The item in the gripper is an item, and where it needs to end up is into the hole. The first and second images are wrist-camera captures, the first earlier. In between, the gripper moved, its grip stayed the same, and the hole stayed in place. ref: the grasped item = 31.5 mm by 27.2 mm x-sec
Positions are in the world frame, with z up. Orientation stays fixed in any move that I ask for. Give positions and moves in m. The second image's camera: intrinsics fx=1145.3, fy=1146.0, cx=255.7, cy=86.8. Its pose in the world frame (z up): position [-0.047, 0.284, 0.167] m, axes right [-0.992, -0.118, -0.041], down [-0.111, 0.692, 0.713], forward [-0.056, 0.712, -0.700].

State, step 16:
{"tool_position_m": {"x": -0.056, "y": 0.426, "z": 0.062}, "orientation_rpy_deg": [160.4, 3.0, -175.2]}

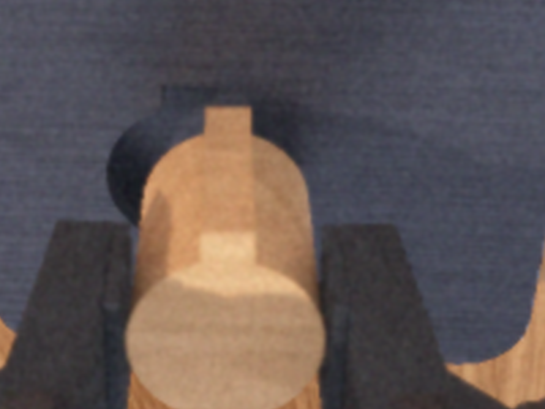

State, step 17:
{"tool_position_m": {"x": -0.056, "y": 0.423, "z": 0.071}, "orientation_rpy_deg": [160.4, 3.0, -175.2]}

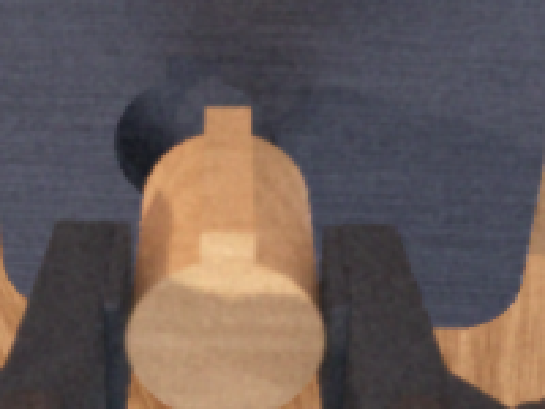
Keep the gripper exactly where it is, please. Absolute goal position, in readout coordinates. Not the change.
{"x": -0.056, "y": 0.423, "z": 0.071}

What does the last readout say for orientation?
[160.4, 3.0, -175.2]

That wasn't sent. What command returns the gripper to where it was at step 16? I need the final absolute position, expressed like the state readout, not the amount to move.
{"x": -0.056, "y": 0.426, "z": 0.062}
